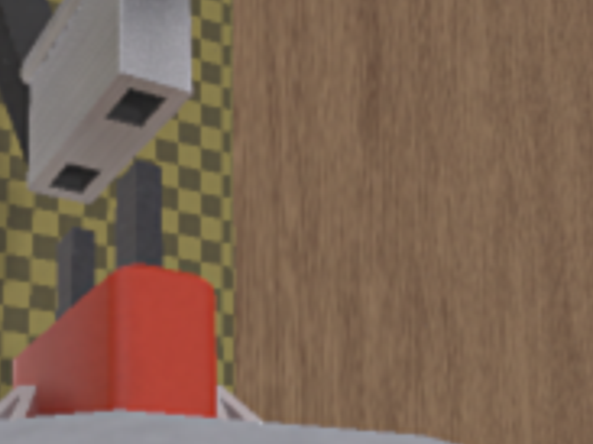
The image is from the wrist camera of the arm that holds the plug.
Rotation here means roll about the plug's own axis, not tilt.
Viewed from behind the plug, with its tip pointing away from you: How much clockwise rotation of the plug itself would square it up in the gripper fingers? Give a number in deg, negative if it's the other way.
-25.4

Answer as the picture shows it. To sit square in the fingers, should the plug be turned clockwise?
No

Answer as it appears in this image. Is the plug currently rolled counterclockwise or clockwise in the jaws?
Clockwise
